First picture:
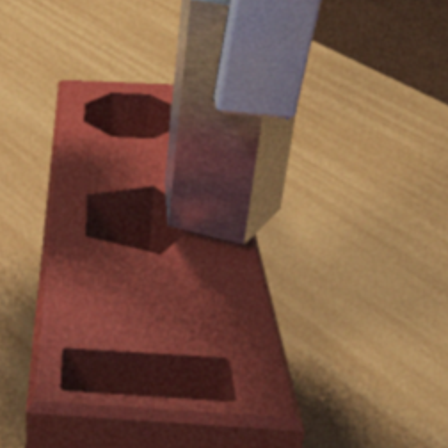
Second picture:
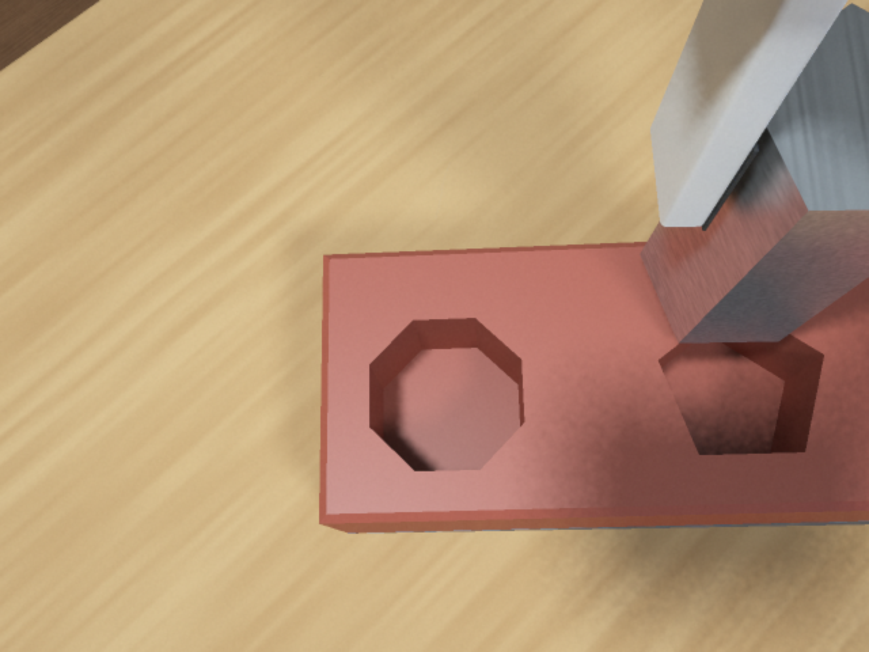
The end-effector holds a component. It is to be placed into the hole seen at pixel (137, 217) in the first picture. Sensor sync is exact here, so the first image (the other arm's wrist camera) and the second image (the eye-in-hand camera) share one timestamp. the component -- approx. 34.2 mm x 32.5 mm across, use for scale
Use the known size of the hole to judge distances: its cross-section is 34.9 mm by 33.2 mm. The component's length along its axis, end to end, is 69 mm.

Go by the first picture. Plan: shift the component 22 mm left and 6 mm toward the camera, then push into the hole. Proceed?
Not yet. Tilt the component's back end 2.9° away from the camera, pivoting on its leading end. Then make that move, and slide it straight in.
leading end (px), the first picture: [217, 205]
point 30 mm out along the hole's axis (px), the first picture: [143, 126]
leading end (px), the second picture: [721, 276]
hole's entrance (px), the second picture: [743, 383]
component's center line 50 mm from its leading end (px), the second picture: [814, 174]
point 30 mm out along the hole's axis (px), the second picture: [789, 348]
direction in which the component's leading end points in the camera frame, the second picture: [0.01, 0.28, 0.96]
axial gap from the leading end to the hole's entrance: 3 mm
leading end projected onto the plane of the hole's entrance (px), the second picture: [717, 281]
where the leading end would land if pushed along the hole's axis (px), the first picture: [216, 215]
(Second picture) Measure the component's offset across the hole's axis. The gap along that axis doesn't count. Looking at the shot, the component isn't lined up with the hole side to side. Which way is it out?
Left
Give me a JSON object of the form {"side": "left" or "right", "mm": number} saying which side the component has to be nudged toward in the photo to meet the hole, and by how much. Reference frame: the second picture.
{"side": "right", "mm": 4}
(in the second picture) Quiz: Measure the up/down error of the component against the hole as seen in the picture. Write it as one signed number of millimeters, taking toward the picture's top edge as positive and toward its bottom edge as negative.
+23 mm
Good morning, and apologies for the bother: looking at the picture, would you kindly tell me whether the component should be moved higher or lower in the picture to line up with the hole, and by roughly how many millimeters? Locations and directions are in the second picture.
Lower, by 23 mm
